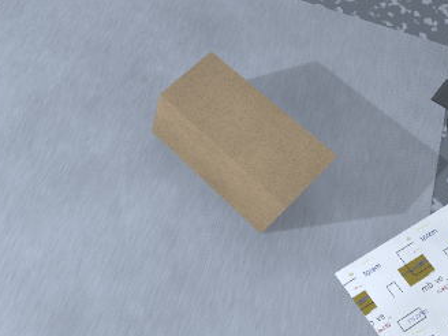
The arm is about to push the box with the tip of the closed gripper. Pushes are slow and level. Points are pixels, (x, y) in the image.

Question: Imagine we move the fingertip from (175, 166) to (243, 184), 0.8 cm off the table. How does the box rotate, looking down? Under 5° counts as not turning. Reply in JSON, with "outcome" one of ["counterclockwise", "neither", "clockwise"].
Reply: {"outcome": "counterclockwise"}
